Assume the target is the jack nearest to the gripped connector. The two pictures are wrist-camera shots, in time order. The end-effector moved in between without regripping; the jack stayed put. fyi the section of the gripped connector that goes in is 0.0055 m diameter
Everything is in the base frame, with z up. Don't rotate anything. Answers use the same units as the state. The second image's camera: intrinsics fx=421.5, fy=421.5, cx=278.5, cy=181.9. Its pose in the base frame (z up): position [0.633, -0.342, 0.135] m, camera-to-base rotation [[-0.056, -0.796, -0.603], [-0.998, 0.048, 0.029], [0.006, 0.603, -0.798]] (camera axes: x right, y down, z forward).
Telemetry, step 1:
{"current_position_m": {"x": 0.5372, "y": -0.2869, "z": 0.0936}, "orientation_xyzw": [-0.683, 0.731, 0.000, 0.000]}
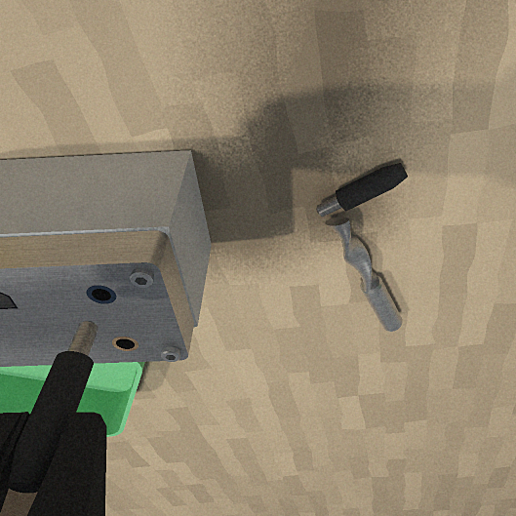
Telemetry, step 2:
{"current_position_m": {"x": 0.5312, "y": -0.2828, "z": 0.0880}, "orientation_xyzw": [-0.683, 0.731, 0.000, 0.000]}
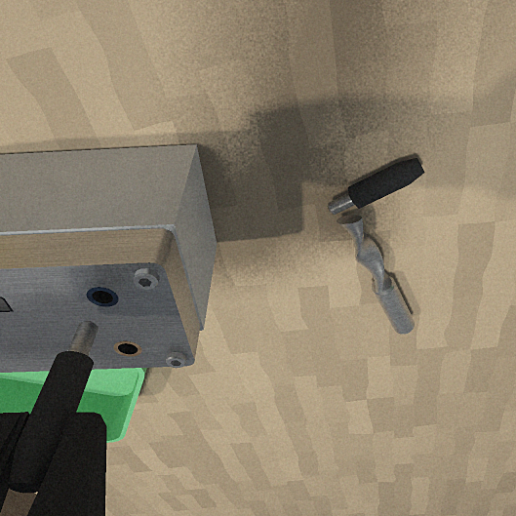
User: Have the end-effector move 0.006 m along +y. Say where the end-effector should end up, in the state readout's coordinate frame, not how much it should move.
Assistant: {"x": 0.5312, "y": -0.2768, "z": 0.0880}
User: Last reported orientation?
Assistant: [-0.683, 0.731, 0.000, 0.000]
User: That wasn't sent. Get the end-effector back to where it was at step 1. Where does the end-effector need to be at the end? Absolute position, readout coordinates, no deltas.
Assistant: {"x": 0.5372, "y": -0.2869, "z": 0.0936}
